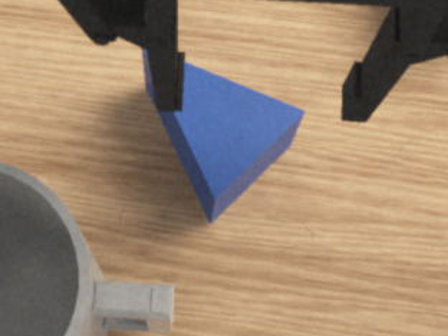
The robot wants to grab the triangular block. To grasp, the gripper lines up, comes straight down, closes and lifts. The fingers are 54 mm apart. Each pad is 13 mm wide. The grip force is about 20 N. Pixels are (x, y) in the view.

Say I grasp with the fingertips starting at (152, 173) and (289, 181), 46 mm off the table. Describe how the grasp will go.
The fingers miss it, and close on air.
